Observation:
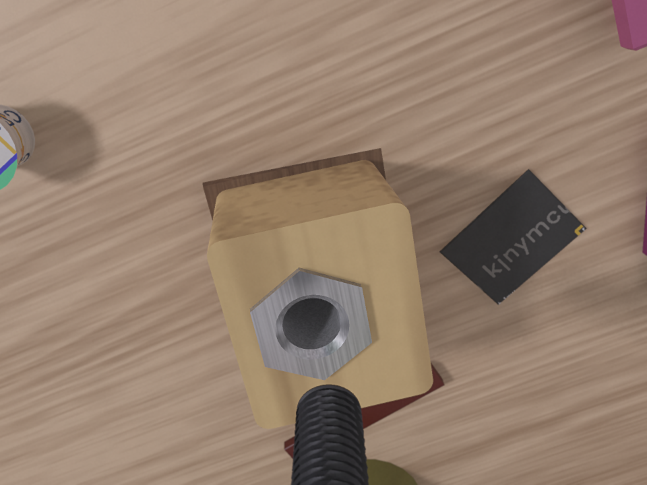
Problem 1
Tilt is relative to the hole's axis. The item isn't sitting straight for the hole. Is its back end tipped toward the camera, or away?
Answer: Toward
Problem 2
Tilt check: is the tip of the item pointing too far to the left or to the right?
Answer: right
